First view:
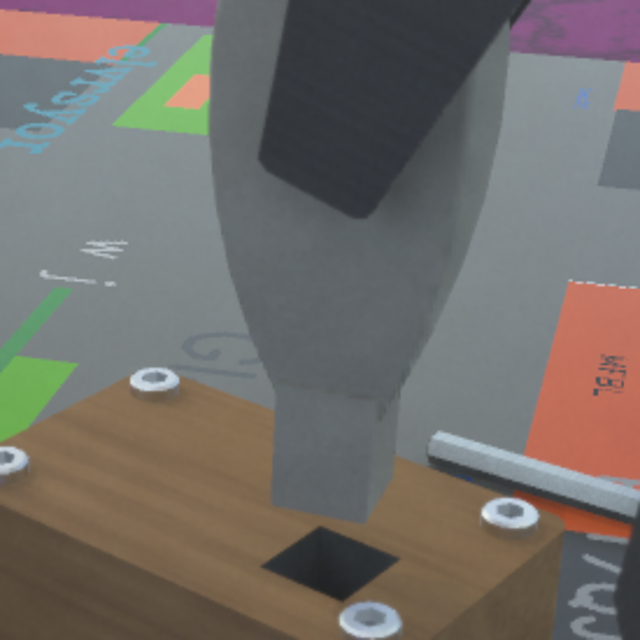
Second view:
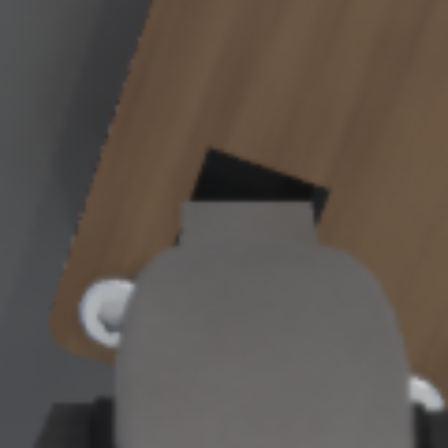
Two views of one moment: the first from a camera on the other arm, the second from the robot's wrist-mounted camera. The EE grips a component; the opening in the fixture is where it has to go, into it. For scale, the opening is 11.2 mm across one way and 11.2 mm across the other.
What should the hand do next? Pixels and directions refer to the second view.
Turn the component 18.9 deg clockwise, as seen from its rear end. Then slide it straight in.

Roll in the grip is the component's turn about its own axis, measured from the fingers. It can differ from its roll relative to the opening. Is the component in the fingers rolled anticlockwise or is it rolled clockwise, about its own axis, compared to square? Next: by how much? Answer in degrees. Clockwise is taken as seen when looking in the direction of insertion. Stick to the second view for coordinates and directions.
0.0 deg
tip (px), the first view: (332, 493)
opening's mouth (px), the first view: (330, 562)
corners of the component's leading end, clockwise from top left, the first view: (302, 465), (389, 482), (364, 524), (273, 505)
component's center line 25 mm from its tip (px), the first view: (347, 276)
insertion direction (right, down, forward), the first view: [-0.01, 0.86, 0.51]
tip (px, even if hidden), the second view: (246, 259)
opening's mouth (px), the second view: (248, 226)
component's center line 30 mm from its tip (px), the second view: (253, 417)
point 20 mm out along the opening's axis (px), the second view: (245, 309)
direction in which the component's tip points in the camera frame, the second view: [-0.06, -0.45, 0.89]
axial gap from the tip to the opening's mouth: 9 mm
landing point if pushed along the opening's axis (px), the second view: (247, 226)
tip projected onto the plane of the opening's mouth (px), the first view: (329, 563)
